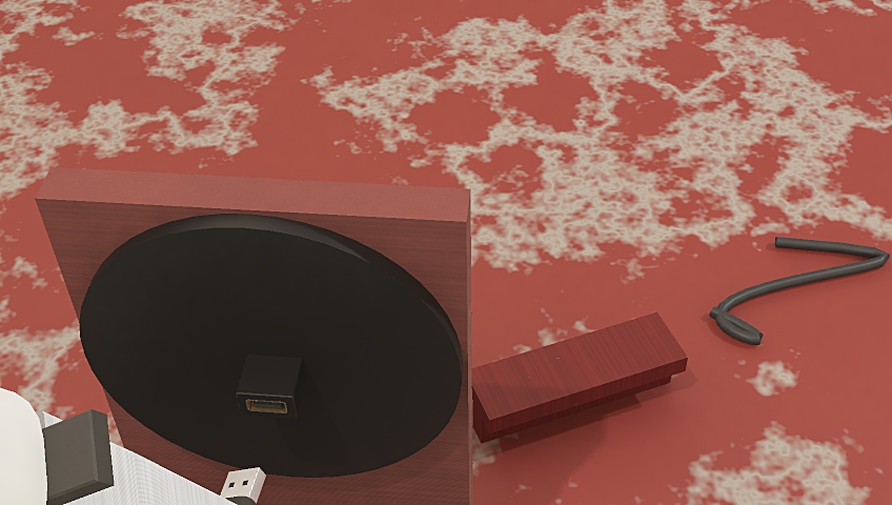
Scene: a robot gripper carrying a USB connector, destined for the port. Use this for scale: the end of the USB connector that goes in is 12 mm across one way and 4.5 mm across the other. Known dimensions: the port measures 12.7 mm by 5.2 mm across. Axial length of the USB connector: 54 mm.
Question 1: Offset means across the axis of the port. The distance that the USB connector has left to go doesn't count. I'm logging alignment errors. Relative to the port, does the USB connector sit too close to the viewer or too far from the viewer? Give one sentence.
It sits too close to the viewer.

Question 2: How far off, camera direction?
1.0 mm too close to the camera.

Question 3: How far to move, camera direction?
1.0 mm away from the camera.

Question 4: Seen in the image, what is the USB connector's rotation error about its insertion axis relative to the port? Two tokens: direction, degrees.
anticlockwise 25

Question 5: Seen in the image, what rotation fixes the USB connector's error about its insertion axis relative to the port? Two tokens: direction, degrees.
clockwise 25

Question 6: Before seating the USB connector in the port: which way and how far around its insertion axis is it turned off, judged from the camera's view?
counterclockwise 25°

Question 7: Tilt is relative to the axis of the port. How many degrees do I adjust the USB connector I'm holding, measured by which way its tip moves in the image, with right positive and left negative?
-5°

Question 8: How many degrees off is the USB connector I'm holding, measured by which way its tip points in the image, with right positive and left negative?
5°

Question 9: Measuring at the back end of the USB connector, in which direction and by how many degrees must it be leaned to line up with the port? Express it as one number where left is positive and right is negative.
-5°
